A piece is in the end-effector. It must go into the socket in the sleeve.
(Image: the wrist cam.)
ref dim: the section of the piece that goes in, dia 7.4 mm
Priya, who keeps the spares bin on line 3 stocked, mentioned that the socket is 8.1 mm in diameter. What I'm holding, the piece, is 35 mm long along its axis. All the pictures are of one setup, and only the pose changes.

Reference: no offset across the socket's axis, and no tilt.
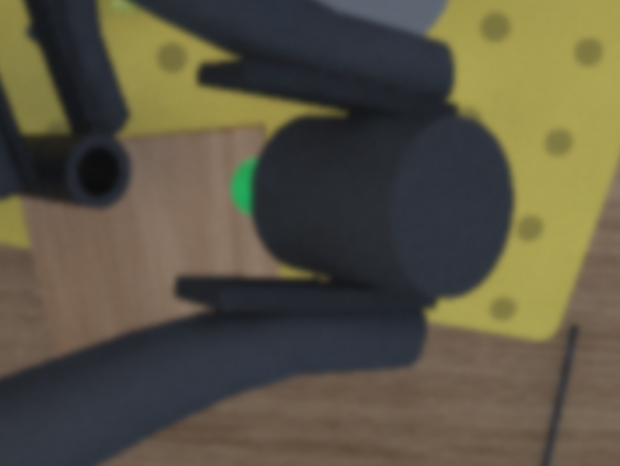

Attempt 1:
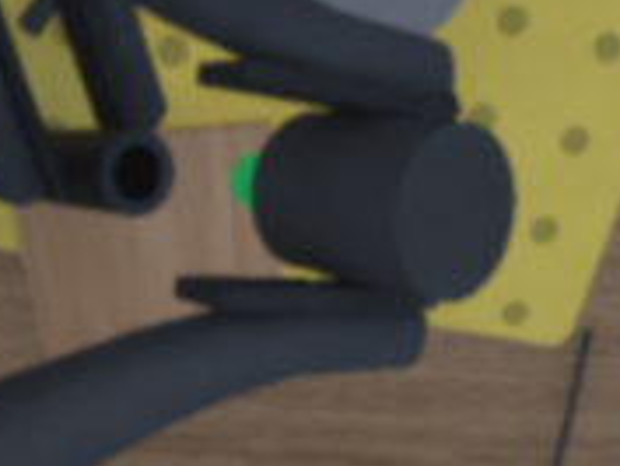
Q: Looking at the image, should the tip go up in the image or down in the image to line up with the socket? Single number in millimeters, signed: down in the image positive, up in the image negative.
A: 0.5
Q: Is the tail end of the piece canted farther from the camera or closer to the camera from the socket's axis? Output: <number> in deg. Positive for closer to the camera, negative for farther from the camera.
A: 0
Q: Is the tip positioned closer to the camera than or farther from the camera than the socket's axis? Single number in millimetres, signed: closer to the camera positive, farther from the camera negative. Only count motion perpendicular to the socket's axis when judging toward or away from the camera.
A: -5.0
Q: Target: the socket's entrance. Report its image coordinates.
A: [138, 173]
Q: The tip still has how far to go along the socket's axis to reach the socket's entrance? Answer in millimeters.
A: 19.8 mm

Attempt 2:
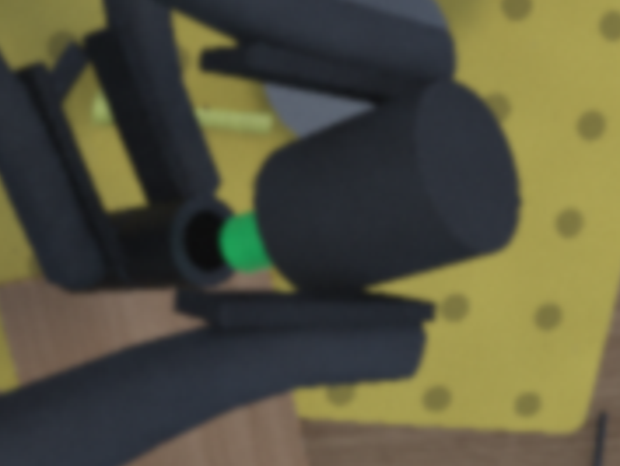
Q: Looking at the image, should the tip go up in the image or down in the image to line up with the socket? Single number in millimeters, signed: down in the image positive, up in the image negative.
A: -0.9
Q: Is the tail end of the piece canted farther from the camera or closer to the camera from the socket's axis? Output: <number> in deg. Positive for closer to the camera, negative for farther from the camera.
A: -5
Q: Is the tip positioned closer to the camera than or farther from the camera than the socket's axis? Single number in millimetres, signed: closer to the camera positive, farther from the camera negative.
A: 1.2
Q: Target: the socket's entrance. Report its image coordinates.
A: [208, 241]
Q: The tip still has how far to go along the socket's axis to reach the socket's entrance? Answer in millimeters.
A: 8.6 mm

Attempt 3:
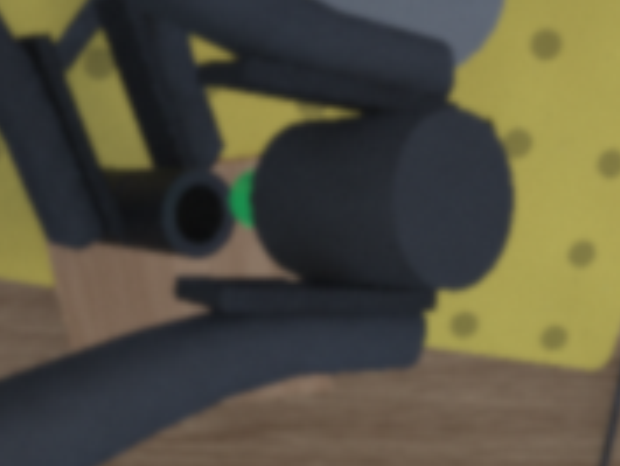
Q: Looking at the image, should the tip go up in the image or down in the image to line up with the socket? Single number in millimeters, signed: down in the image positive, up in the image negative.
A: 2.5
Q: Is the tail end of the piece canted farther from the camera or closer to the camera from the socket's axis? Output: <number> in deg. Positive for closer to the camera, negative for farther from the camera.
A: 0
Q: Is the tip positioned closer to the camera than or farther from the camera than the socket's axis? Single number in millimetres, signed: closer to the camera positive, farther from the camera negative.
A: -0.5
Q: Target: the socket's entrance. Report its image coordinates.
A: [200, 214]
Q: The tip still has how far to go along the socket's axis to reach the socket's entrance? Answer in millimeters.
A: 11.0 mm

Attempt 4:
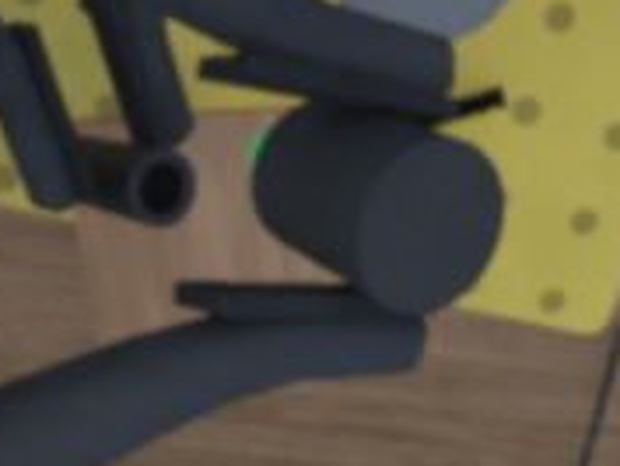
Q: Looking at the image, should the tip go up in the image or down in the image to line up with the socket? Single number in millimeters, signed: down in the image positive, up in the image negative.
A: 7.9
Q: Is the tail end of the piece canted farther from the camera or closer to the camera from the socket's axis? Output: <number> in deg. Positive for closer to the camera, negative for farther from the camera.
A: 5
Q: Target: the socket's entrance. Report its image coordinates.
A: [162, 188]
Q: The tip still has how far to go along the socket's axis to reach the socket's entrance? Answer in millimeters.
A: 28.7 mm

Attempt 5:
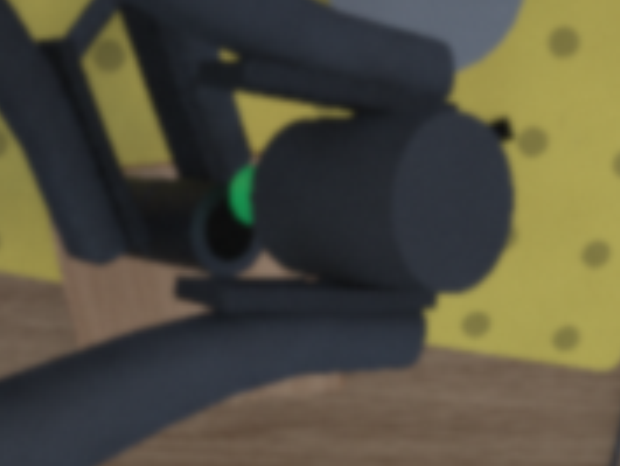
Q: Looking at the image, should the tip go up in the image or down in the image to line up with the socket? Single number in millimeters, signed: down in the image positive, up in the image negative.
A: 4.8
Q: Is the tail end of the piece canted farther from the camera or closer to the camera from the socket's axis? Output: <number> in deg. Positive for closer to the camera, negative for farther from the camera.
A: 0
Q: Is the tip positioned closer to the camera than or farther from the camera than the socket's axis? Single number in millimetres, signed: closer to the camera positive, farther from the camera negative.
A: -0.8
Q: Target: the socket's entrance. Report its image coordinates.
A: [230, 229]
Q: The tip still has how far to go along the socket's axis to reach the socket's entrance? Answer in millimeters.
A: 2.8 mm

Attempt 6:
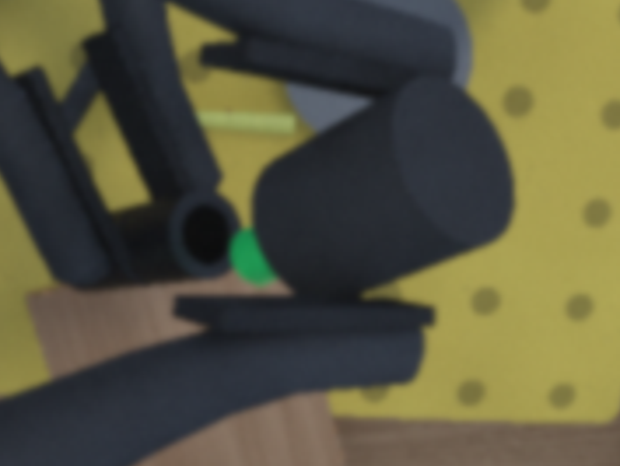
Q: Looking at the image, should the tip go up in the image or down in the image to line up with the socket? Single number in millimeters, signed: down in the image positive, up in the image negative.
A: -3.9
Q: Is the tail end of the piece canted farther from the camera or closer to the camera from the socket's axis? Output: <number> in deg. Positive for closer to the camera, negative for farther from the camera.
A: -3
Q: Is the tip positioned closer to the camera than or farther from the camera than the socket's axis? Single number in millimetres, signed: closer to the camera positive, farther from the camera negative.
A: 0.6
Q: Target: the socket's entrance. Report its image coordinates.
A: [207, 234]
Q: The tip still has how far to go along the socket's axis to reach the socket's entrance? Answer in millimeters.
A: 10.1 mm

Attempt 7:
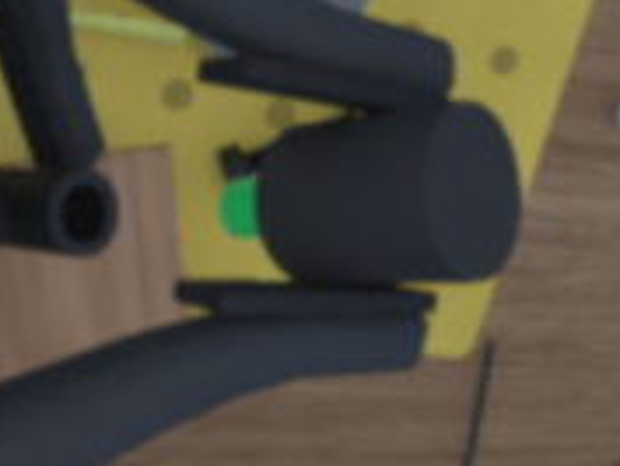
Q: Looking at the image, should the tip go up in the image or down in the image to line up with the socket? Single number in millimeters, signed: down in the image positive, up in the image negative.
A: 2.0
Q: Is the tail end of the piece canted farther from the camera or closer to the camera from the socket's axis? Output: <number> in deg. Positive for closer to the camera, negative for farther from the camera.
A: 0
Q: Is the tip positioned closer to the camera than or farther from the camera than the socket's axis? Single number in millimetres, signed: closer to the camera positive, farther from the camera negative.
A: -6.2
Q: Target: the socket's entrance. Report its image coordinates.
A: [85, 213]
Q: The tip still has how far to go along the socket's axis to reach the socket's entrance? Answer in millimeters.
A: 24.6 mm
